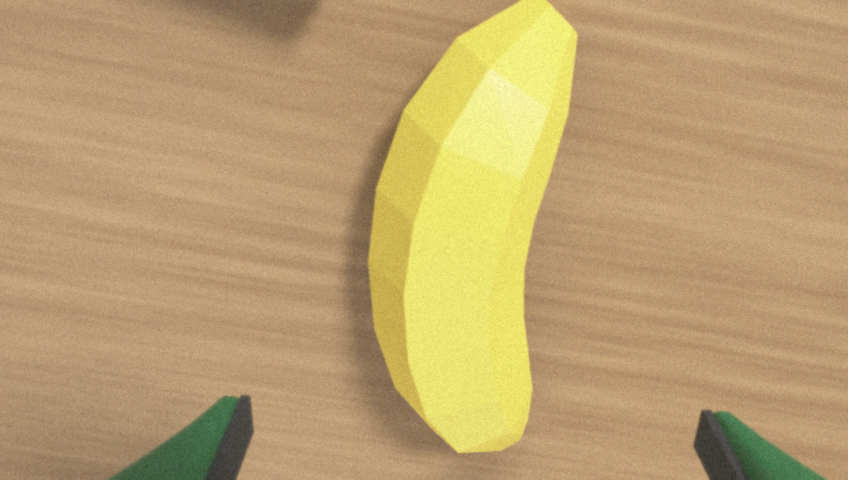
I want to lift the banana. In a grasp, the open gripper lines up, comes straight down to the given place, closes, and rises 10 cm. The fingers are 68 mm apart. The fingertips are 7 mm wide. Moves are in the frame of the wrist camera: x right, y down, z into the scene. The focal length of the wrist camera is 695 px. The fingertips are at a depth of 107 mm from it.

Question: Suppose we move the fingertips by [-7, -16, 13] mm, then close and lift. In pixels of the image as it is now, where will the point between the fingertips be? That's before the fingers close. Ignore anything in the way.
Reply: [429, 308]

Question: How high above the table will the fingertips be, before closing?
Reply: 37 mm

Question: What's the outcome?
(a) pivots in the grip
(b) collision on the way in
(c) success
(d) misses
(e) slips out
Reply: d

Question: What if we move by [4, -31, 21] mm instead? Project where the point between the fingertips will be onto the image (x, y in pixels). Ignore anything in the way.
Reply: [486, 220]

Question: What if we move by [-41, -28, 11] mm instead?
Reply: [229, 236]

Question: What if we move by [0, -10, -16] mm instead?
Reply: [482, 375]

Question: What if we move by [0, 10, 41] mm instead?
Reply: [459, 414]

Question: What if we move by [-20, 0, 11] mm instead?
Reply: [349, 403]

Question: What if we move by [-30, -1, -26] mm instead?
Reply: [228, 468]
